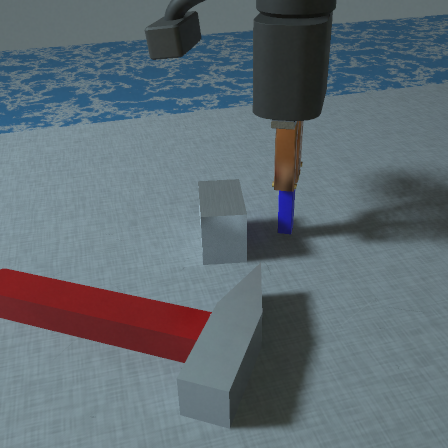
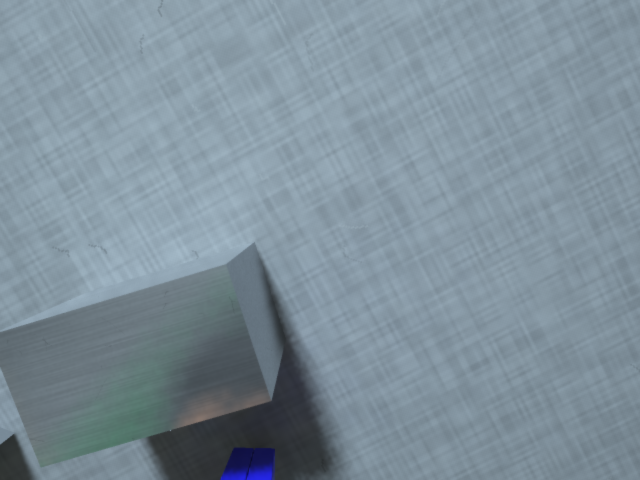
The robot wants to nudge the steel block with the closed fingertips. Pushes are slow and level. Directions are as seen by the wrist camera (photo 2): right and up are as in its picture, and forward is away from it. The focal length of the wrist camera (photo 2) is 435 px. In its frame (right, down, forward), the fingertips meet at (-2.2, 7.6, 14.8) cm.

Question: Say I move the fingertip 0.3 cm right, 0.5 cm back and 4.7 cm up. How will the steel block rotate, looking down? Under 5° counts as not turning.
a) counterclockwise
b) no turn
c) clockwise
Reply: a

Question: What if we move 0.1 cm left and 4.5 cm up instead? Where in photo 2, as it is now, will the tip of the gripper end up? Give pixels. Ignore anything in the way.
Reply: (251, 333)

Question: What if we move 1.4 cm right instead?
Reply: (296, 463)
